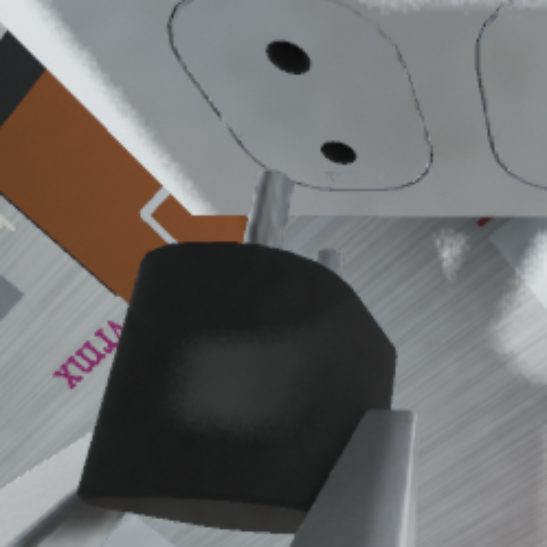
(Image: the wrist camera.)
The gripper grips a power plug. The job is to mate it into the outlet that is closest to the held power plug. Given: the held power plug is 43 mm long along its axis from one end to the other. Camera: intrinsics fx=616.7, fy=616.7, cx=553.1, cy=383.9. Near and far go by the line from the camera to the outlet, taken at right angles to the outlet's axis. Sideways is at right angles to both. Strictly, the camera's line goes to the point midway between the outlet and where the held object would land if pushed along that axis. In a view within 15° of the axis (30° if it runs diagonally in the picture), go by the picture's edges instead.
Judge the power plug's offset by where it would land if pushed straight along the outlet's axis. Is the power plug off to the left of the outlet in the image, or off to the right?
It's off to the right.
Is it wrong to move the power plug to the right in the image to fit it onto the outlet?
Yes
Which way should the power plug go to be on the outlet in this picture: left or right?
left
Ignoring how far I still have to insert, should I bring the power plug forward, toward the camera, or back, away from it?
I should bring it forward.
